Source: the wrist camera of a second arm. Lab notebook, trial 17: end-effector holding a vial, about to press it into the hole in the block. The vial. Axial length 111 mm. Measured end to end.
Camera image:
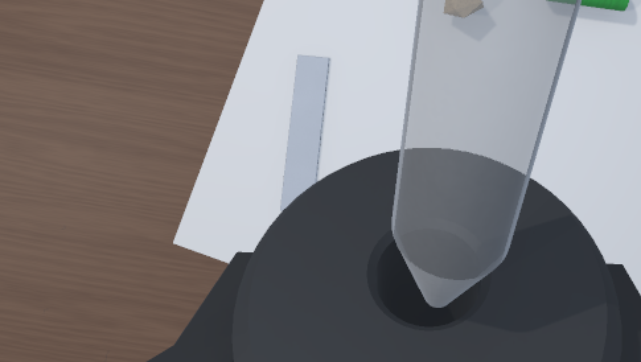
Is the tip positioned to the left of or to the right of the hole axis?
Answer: Right

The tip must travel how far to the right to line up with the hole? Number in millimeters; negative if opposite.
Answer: -1.1

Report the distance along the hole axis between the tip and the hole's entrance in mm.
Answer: 2.2 mm

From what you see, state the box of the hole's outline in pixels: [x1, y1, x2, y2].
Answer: [375, 223, 483, 321]

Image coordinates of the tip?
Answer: (437, 294)

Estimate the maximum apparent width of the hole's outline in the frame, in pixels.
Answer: 108

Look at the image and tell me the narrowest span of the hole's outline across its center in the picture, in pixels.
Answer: 97

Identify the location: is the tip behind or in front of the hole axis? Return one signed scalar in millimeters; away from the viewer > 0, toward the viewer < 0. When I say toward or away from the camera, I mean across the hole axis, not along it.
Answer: -5.2

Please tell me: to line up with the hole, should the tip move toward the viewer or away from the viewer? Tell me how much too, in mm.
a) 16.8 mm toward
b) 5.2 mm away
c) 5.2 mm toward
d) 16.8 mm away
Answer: b

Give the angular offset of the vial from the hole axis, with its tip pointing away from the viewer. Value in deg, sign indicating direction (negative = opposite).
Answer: -2

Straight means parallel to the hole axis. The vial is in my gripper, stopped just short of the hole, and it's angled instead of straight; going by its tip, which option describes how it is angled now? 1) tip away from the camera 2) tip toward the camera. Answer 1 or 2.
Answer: 2

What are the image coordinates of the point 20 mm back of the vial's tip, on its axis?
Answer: (462, 169)

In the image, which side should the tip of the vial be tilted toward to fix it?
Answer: Right

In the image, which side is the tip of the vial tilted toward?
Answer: Left

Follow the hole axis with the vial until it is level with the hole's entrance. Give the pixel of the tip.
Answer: (436, 305)

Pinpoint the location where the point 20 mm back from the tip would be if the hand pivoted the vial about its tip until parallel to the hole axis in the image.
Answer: (443, 172)

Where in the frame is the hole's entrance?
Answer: (429, 267)
